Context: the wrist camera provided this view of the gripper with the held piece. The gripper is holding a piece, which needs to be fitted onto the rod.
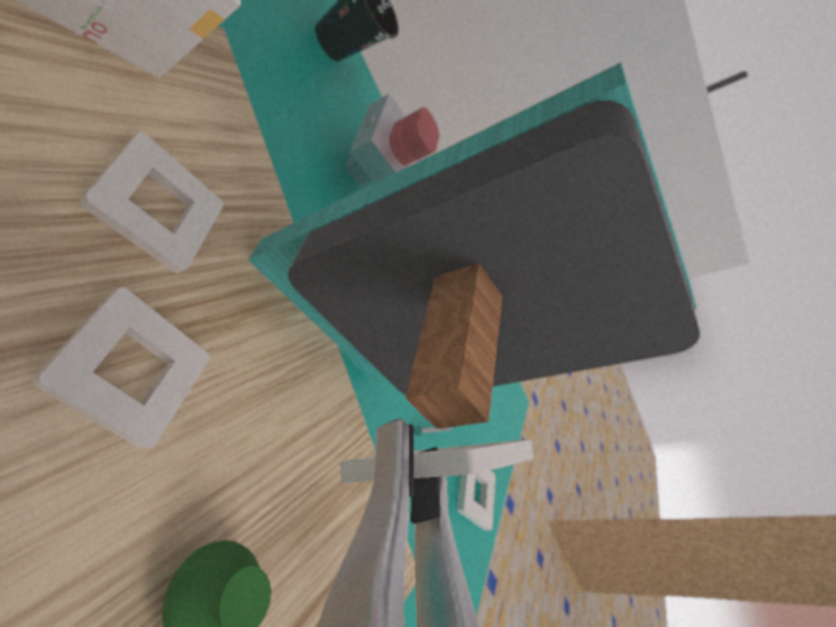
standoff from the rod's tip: 14.0 mm
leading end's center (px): (439, 449)
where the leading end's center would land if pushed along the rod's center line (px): (445, 410)
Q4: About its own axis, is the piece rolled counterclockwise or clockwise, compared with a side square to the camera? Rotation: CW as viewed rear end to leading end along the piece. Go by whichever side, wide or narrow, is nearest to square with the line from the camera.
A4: counterclockwise
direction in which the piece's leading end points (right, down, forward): [-0.11, -0.96, 0.25]
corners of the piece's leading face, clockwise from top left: (336, 461), (418, 450), (532, 439), (470, 448)
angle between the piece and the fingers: 33°
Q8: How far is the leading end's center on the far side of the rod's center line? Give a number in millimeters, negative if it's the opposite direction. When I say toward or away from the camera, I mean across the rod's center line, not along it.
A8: +0.3
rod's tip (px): (447, 410)
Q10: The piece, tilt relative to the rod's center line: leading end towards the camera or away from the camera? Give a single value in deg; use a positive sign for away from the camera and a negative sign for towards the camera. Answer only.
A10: -27
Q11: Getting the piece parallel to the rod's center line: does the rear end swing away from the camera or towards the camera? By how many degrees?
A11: 27° towards
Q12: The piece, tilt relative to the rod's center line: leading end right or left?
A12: left
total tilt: 31°
